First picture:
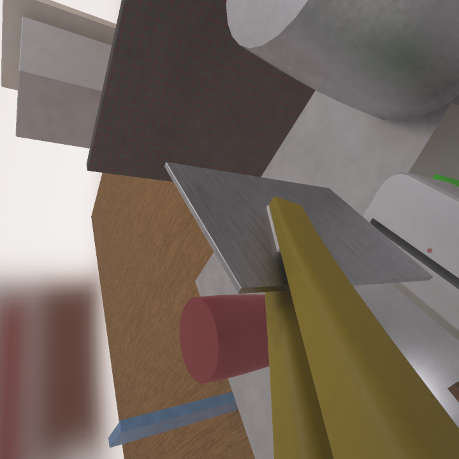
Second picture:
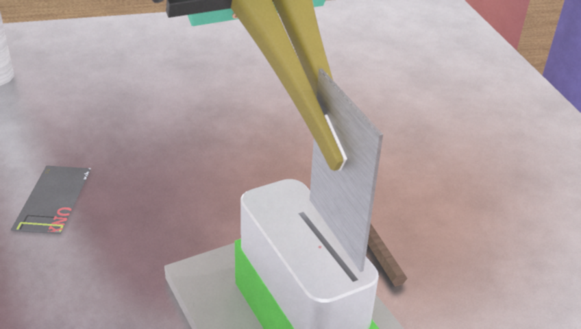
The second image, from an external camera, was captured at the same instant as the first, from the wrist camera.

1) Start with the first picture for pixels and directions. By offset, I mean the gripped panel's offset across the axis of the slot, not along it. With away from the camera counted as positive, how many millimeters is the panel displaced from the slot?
10 mm

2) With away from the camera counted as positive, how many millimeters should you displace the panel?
-10 mm

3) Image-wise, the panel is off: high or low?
High

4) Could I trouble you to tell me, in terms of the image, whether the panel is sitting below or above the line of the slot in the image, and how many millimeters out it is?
Above, 13 mm

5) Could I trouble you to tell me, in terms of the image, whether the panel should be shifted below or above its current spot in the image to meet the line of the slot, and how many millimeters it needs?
Below, 13 mm

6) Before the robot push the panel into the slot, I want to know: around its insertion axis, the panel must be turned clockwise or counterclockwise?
Counterclockwise
